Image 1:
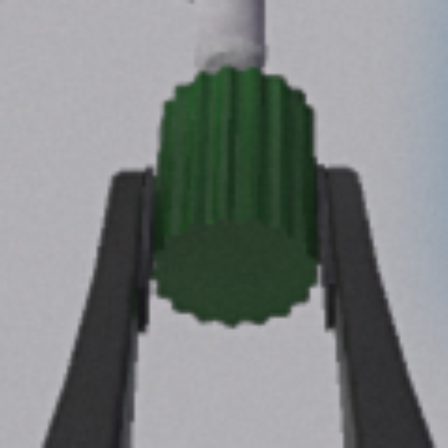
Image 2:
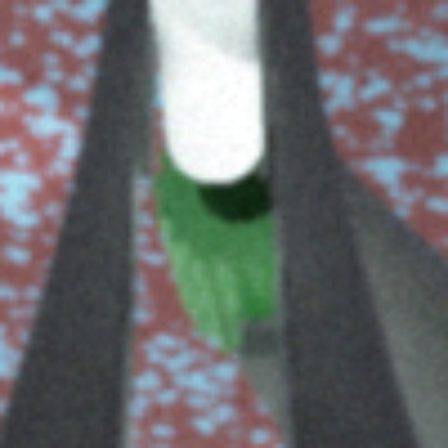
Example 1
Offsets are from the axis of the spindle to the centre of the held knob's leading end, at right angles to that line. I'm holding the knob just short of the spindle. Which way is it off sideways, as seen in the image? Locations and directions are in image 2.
Right.
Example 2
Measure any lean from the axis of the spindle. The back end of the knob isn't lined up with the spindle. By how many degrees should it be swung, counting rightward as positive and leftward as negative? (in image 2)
-4.7°
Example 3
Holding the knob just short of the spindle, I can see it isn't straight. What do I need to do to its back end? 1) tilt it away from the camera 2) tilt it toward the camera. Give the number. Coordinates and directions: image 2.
1
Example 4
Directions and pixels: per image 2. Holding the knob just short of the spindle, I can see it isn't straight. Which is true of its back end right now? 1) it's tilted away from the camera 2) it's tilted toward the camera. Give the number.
2
